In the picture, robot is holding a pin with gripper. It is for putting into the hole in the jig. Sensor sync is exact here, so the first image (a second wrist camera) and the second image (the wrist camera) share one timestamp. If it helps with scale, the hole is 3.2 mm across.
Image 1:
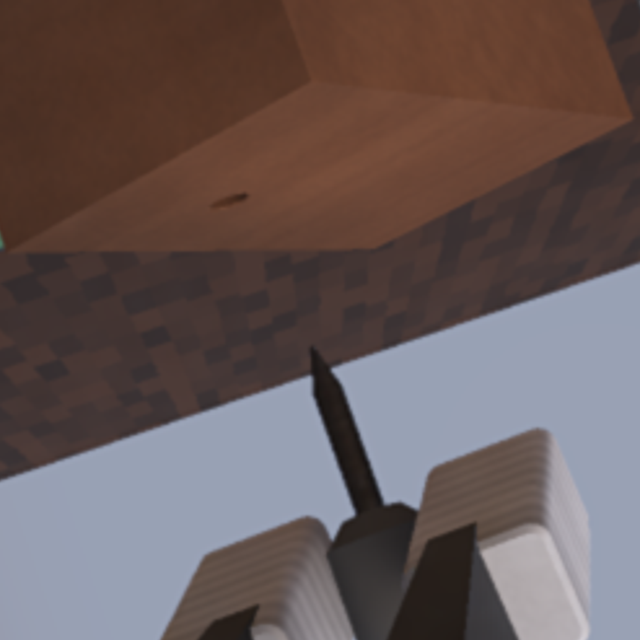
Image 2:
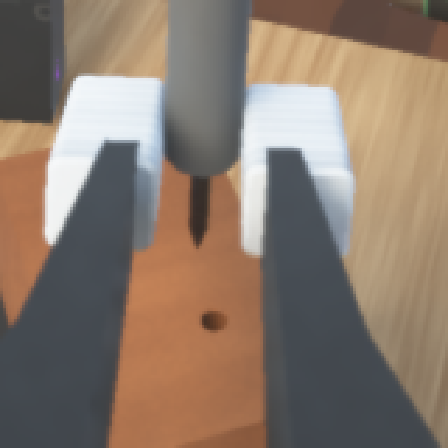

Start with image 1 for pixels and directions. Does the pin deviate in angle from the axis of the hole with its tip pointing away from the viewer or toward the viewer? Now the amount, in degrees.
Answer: 0 degrees
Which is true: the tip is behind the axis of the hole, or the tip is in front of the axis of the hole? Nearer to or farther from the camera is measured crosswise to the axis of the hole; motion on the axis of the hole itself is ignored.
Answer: in front
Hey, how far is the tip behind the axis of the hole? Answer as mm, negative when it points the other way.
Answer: -1.4
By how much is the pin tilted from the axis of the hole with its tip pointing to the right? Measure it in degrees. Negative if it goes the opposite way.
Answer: 0
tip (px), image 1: (311, 346)
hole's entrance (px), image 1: (228, 202)
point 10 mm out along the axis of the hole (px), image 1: (271, 319)
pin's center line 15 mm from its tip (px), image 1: (375, 525)
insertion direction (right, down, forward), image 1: [-0.35, -0.94, 0.06]
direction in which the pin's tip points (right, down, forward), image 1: [-0.34, -0.94, 0.07]
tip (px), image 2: (197, 247)
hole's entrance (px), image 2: (213, 320)
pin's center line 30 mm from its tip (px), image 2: (207, 53)
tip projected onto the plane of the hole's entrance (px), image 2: (193, 324)
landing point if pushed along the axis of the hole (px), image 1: (254, 188)
